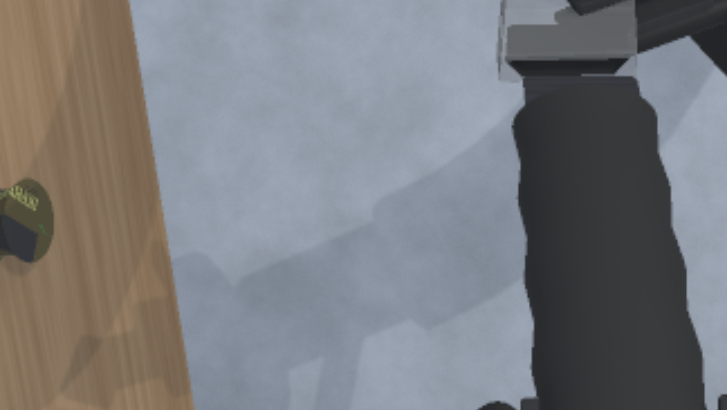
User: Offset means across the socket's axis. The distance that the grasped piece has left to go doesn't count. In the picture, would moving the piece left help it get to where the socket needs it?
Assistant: Yes
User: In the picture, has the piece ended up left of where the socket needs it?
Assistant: No
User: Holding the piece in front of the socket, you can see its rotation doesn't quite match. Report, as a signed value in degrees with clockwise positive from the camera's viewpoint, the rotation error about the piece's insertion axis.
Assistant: +8 degrees
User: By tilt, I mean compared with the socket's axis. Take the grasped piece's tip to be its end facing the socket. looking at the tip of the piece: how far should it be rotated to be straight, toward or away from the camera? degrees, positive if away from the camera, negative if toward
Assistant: +5°
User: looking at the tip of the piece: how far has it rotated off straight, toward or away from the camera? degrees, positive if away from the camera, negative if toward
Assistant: -5°
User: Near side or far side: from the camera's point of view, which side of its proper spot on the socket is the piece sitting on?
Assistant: Near side
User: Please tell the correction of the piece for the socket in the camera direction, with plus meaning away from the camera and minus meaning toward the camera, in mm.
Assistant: +2.8 mm
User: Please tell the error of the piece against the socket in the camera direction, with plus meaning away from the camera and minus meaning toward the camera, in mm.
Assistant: -2.8 mm
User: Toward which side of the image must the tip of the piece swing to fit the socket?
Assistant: Right
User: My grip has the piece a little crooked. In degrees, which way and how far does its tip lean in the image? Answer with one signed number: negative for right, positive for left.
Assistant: 6°
